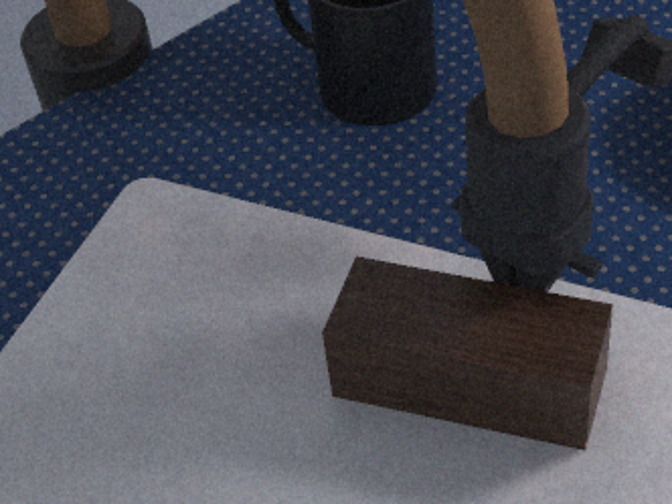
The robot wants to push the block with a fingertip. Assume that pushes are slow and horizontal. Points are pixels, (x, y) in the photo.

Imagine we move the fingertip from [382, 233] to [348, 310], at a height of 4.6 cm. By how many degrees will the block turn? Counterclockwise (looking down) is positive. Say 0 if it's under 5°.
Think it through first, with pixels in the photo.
In the photo, it goes mostly down.
The center of mass is at [468, 351]. Projected to the push's height, it's at [468, 330].
The push's line passes left of the center of mass.
Pushing down, left of the center of mass, turns it counterclockwise.
Answer: 24
